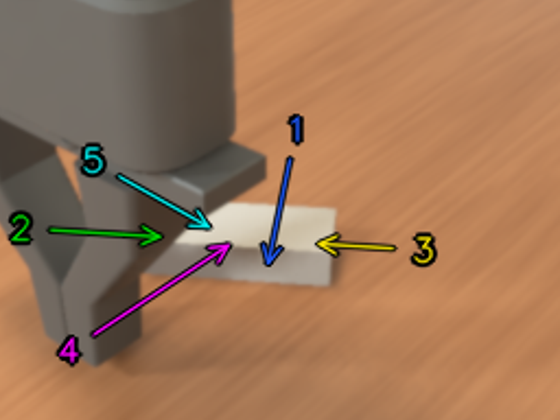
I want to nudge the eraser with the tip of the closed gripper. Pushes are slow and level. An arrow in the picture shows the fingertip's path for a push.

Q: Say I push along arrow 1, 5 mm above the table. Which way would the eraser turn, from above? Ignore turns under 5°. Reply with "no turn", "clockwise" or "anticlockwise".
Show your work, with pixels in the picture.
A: The push goes from (290, 159) to (268, 263).
In the picture, it goes mostly down.
The center of mass is at (239, 241).
The push's line passes right of the center of mass.
Pushing down, right of the center of mass, turns it clockwise.
Answer: clockwise
